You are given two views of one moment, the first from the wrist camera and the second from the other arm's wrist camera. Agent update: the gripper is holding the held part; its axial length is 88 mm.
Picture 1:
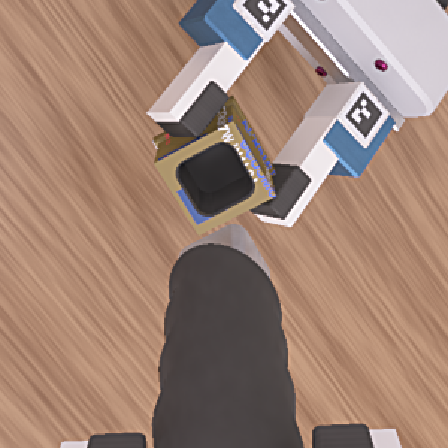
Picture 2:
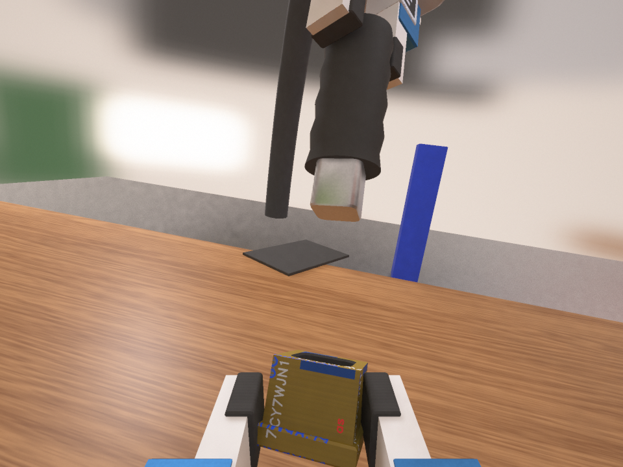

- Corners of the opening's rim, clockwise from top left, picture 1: [172, 168], [227, 139], [257, 191], [203, 219]
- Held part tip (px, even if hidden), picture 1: [224, 264]
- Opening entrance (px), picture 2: [324, 358]

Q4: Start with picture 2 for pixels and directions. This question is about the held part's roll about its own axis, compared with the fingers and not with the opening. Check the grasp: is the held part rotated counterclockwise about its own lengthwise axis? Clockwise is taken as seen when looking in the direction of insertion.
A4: Yes
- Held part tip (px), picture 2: [335, 213]
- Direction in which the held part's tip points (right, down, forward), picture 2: [-0.14, 0.96, -0.24]
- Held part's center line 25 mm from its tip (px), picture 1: [226, 318]
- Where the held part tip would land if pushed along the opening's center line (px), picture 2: [316, 357]
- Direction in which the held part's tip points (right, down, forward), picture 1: [-0.04, -0.30, 0.95]
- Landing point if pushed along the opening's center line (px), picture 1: [221, 186]
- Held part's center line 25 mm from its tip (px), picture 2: [343, 156]
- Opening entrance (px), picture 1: [215, 179]

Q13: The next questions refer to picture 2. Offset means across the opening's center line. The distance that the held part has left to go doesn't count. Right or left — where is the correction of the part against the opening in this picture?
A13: Right
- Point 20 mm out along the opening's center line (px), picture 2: [331, 301]

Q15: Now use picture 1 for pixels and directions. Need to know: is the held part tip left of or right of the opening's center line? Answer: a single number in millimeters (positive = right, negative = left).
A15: +2.0

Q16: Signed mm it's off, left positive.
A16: -2.0 mm
